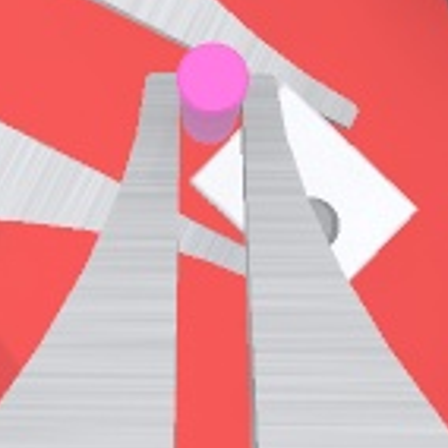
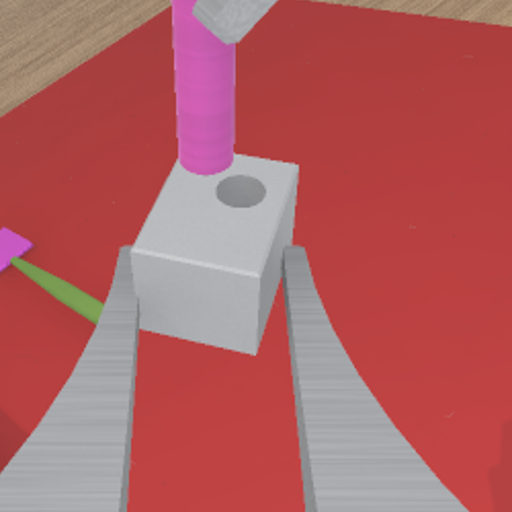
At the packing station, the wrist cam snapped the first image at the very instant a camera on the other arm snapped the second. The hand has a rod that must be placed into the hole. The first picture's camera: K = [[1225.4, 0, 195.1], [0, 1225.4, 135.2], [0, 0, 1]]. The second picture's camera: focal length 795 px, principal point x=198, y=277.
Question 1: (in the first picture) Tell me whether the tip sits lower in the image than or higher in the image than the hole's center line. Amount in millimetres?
Higher, 16.0 mm

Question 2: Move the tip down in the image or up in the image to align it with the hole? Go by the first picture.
Down

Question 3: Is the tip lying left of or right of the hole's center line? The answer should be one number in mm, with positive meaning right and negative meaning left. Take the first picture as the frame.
-17.5

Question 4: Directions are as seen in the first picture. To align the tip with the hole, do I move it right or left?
Right

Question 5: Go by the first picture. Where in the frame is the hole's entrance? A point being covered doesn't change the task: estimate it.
x=311, y=225

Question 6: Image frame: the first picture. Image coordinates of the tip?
x=209, y=117

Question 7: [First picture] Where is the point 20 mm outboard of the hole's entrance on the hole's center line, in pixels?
x=323, y=225

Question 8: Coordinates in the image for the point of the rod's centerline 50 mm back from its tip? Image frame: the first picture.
x=212, y=78

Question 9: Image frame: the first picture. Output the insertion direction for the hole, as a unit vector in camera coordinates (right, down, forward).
[0.00, 0.07, 1.00]

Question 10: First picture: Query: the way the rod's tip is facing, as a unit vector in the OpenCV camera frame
[0.00, 0.07, 1.00]

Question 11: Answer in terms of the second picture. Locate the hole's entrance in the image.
x=240, y=191

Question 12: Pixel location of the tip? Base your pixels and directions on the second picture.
x=206, y=159

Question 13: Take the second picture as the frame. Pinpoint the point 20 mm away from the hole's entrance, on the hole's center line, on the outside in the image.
x=243, y=99

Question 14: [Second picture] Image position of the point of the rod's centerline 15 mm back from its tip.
x=204, y=67

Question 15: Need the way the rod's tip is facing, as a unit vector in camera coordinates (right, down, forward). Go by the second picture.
[0.02, 0.69, 0.73]

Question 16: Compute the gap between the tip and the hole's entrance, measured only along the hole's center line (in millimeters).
25.5 mm

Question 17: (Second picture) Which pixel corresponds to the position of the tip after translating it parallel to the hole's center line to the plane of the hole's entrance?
x=207, y=281

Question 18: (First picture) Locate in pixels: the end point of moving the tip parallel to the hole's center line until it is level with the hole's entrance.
x=207, y=130
